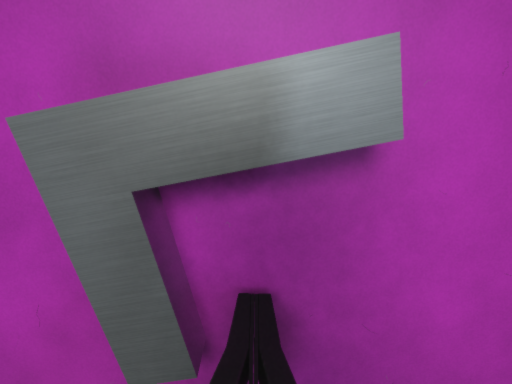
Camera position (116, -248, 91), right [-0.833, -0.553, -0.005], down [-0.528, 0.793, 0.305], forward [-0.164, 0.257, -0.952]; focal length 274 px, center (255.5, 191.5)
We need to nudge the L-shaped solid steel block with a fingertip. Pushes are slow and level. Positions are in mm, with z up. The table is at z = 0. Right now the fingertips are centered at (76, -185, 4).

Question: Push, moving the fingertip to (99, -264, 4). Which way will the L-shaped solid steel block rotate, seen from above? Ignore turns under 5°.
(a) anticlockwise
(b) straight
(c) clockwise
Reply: a

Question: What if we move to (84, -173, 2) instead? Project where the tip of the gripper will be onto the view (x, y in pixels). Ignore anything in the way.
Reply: (221, 316)
